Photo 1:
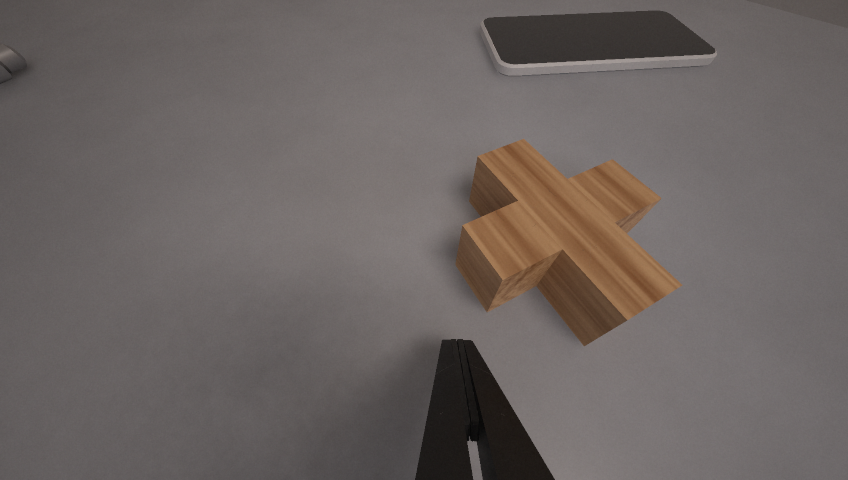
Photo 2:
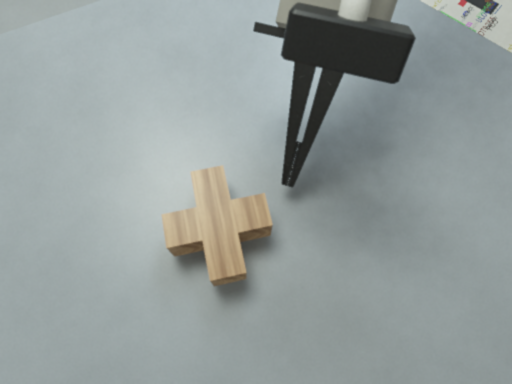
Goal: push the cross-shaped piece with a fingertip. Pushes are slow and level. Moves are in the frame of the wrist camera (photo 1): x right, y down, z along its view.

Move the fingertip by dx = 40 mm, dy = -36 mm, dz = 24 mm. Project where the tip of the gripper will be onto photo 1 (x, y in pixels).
(549, 234)

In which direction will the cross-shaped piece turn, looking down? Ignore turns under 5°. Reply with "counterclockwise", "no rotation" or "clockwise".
no rotation

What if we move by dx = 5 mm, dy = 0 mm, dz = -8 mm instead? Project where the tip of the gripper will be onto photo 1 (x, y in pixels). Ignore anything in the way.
(476, 354)
